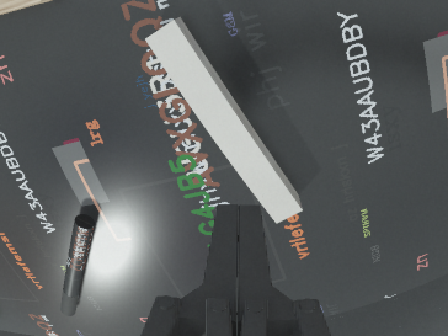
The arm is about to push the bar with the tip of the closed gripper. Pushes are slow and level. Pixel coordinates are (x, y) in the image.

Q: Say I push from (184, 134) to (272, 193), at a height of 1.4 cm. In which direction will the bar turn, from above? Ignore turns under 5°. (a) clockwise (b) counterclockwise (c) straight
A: b
